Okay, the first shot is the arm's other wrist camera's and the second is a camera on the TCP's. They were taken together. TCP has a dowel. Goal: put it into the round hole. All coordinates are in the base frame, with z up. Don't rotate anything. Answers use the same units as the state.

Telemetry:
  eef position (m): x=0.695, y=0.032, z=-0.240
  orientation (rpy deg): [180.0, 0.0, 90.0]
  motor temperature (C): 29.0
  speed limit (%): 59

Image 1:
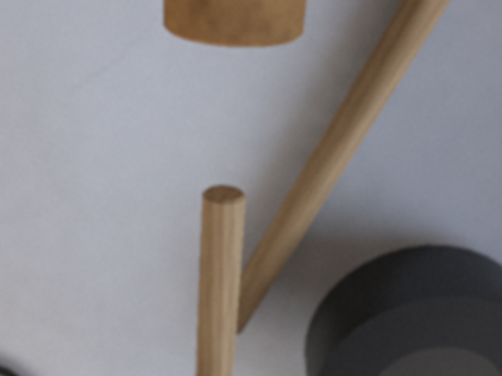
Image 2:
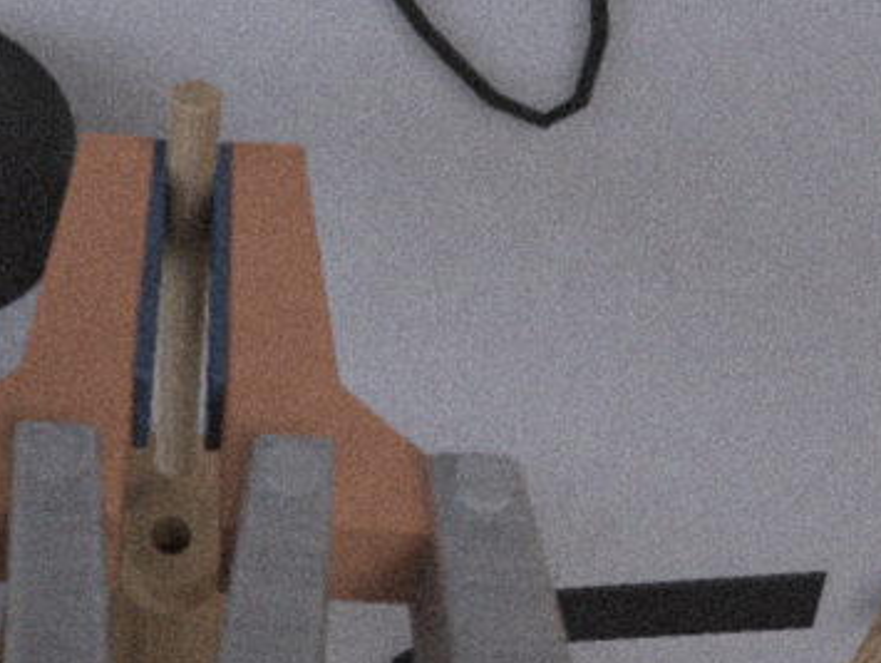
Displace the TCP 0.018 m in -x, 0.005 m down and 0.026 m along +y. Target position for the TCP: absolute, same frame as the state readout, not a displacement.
x=0.677, y=0.058, z=-0.245
